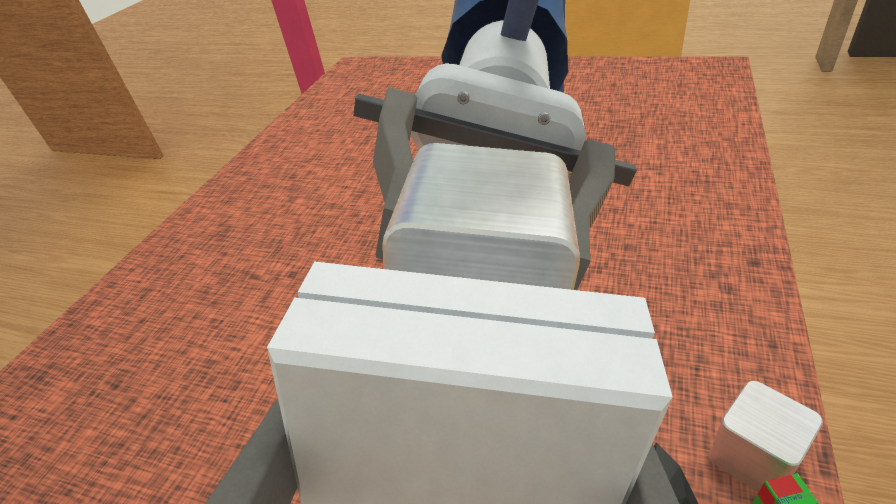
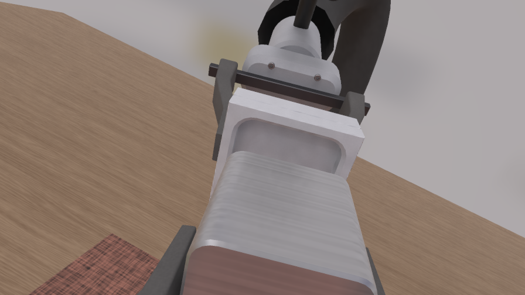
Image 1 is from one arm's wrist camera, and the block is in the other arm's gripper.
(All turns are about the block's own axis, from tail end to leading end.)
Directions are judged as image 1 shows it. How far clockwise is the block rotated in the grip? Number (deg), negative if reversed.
-10

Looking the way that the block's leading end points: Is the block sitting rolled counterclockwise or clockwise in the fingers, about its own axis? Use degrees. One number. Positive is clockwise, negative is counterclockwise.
+10

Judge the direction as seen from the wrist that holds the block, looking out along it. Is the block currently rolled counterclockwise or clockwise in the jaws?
Clockwise

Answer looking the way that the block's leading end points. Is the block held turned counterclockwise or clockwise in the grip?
Clockwise
